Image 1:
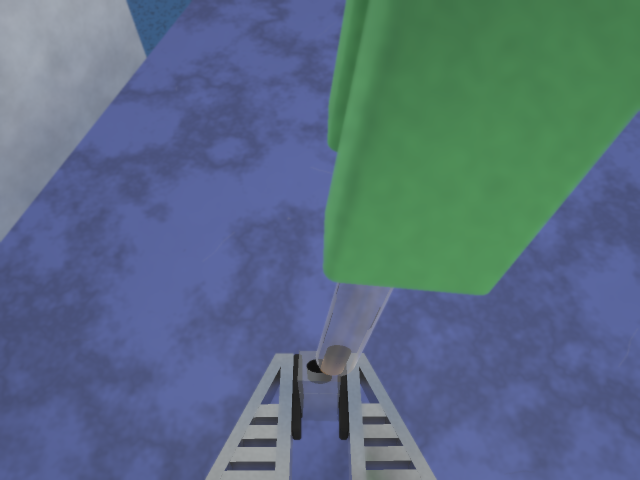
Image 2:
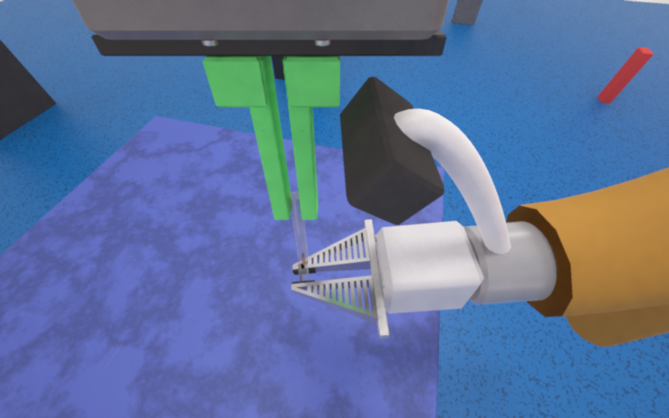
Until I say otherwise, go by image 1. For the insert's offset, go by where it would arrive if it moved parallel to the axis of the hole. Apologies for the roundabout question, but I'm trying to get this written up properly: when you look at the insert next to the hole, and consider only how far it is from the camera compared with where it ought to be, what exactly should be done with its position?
Move it farther from the camera

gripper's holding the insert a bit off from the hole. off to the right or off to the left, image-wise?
to the right

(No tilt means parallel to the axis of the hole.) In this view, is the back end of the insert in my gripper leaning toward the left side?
No

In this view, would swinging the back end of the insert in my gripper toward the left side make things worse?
No

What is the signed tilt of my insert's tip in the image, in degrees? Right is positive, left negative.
-7°
